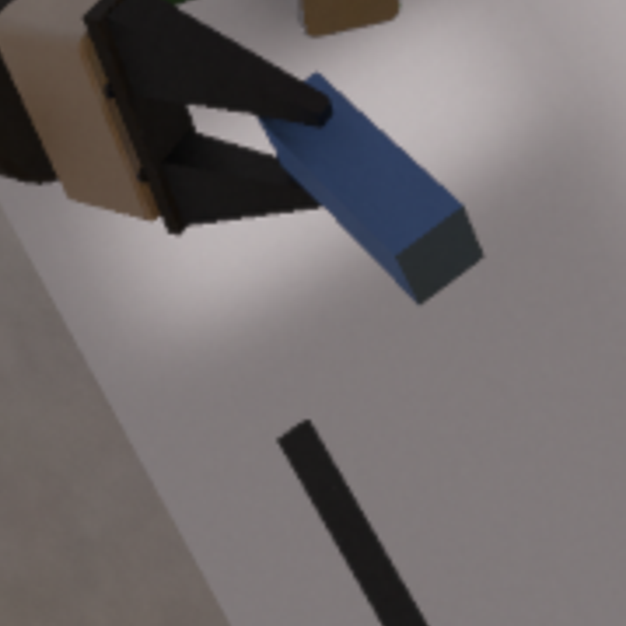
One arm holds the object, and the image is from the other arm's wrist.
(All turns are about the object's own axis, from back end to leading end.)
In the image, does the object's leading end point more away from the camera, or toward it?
toward

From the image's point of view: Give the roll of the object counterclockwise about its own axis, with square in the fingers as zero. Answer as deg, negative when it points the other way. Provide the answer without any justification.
9.8

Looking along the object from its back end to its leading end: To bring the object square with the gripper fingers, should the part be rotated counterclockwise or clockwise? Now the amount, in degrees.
counterclockwise, 9.8°
